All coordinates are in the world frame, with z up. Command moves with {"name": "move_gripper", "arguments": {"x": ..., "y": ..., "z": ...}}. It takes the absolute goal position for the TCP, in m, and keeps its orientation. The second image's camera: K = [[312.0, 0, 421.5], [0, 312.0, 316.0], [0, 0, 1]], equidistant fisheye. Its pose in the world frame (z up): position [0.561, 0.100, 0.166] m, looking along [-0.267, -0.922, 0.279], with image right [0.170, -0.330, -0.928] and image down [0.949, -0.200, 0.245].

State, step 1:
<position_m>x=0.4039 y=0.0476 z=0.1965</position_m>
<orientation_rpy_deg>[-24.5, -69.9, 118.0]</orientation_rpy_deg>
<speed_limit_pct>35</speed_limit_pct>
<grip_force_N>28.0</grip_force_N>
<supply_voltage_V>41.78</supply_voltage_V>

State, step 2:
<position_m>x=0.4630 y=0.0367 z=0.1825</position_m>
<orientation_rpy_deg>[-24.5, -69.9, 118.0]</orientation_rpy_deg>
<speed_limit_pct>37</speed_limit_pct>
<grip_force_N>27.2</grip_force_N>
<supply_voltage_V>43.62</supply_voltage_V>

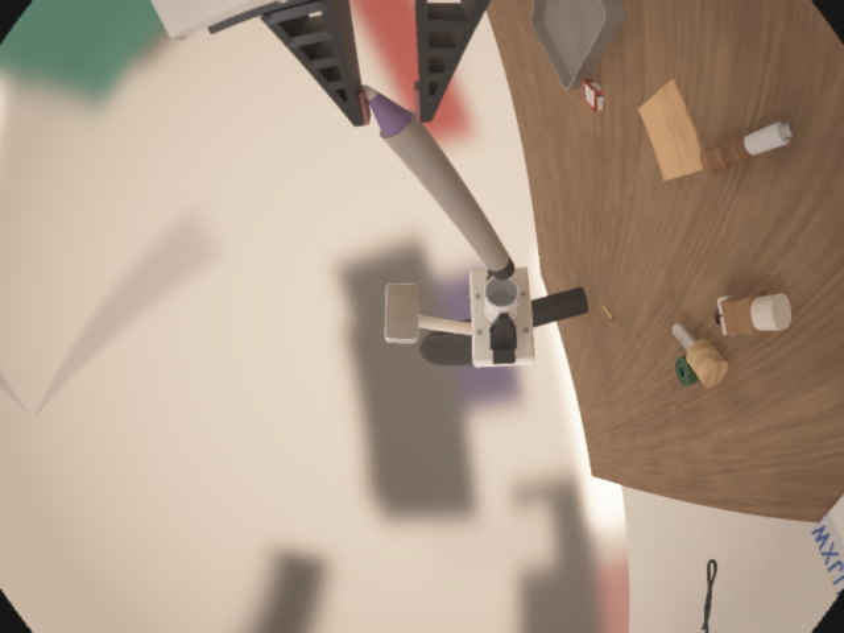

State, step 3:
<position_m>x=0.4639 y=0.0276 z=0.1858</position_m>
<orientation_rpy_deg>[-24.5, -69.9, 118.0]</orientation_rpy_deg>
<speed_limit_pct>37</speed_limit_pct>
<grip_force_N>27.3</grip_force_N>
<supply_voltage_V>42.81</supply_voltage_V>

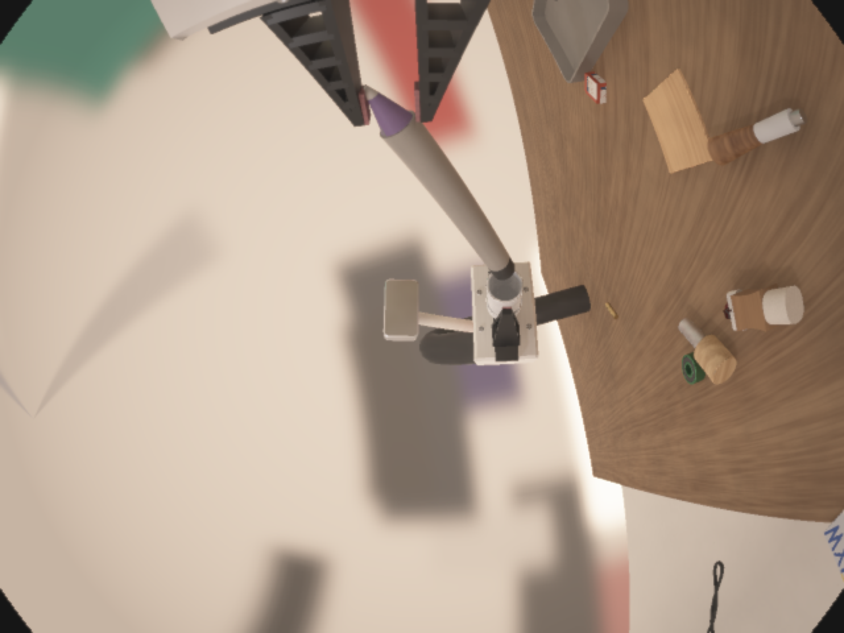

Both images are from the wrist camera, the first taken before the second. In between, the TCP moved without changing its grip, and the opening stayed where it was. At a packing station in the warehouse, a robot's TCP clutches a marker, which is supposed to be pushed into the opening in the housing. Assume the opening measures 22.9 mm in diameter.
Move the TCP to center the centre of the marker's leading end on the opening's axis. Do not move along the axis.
{"name": "move_gripper", "arguments": {"x": 0.4706, "y": 0.0277, "z": 0.1868}}
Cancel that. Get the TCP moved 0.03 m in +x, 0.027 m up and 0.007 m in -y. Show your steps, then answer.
Now at x=0.4639 y=0.0276 z=0.1858
Move by x=0.0300 y=-0.0070 z=0.0270
x: 0.4639 + 0.0300 = 0.4939
y: 0.0276 - 0.0070 = 0.0206
z: 0.1858 + 0.0270 = 0.2128
=> {"name": "move_gripper", "arguments": {"x": 0.4939, "y": 0.0206, "z": 0.2128}}
